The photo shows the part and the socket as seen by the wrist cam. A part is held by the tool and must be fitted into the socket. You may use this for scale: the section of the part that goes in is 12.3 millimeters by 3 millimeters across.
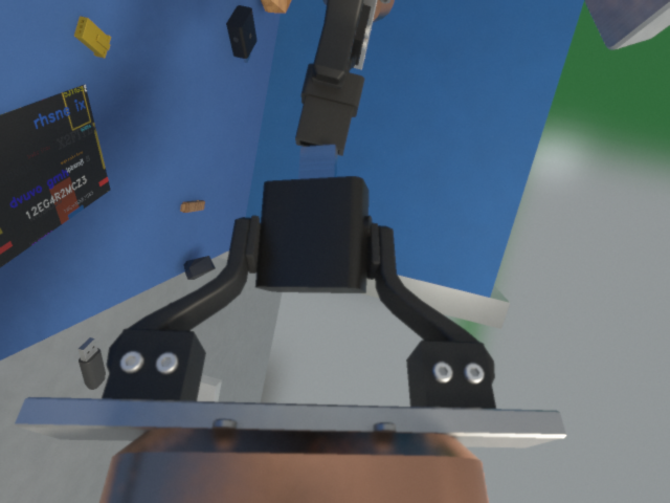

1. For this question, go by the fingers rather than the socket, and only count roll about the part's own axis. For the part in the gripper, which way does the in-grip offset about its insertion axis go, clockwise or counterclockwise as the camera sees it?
counterclockwise

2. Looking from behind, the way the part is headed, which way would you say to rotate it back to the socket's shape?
Clockwise.

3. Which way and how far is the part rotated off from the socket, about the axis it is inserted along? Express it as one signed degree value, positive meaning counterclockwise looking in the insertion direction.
+18.3°

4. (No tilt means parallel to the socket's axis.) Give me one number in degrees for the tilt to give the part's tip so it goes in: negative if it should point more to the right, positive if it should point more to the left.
-9.3°

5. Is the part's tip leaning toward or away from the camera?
It's leaning away from the camera.

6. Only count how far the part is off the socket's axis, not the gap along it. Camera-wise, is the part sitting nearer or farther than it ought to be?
nearer

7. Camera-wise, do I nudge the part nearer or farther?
farther
